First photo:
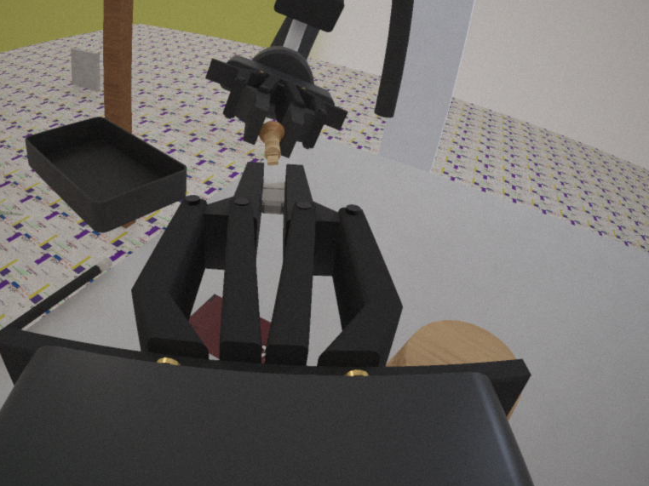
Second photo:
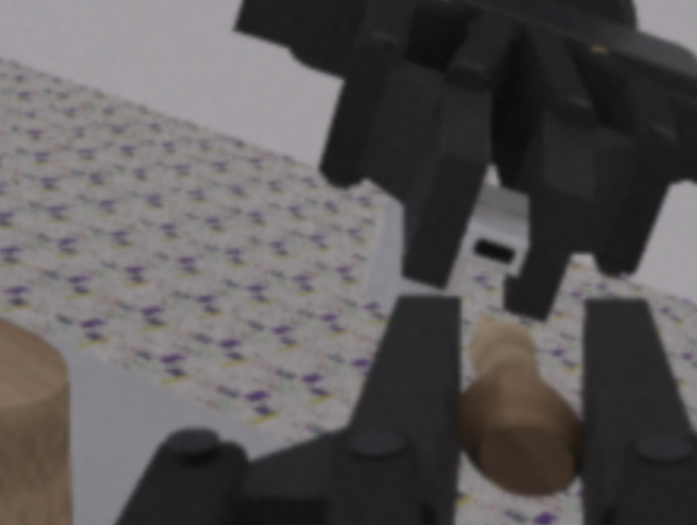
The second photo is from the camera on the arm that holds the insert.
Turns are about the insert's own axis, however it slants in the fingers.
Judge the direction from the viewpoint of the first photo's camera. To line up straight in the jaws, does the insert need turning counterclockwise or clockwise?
Clockwise
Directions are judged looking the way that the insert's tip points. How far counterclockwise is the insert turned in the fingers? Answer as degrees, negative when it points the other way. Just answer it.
-26
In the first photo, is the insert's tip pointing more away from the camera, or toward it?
Toward
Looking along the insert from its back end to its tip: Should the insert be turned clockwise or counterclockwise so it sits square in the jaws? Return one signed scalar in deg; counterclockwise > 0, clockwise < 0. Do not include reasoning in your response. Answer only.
26
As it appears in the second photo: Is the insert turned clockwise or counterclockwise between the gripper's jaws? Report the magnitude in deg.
Clockwise, 26°
